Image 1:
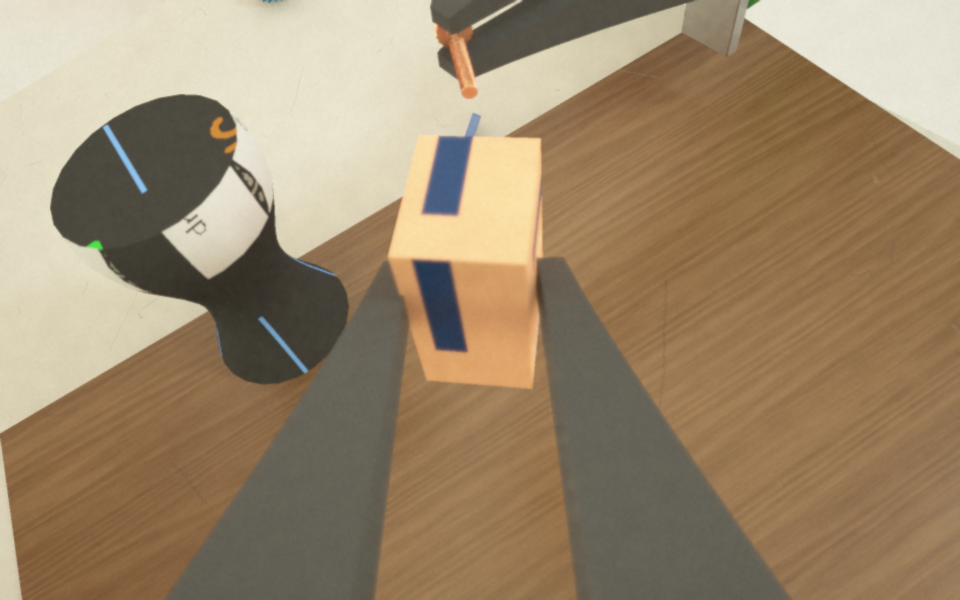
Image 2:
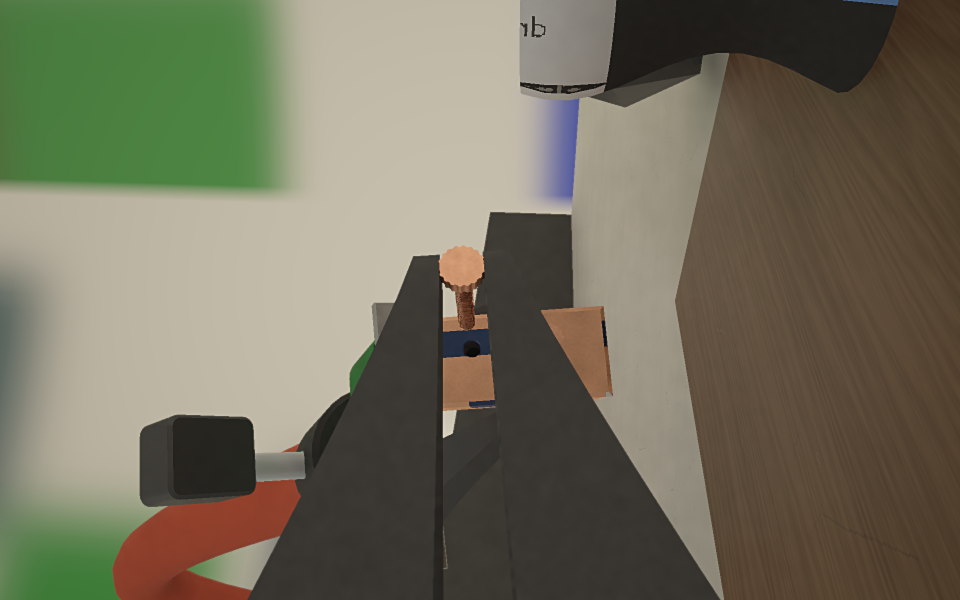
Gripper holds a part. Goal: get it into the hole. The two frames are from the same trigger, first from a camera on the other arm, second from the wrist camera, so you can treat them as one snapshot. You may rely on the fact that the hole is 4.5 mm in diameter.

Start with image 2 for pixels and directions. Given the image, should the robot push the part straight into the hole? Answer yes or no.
No. Tilt the part's rear end 17° down in the image, pivoting on its leading end. Shift the part 3.5 mm down in the image. Then push it straight in.
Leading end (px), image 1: (469, 92)
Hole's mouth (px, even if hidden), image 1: (470, 171)
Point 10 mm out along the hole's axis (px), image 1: (476, 137)
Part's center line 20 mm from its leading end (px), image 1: (456, 42)
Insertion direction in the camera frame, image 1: [-0.13, 0.82, -0.55]
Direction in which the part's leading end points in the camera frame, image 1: [0.17, 0.79, -0.59]
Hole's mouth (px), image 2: (472, 349)
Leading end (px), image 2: (466, 323)
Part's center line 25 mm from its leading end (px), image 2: (462, 270)
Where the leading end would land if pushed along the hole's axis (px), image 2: (470, 336)
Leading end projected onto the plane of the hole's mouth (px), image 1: (454, 170)
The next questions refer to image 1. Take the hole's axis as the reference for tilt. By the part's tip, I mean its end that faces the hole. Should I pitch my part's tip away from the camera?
Yes.
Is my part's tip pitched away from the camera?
No.
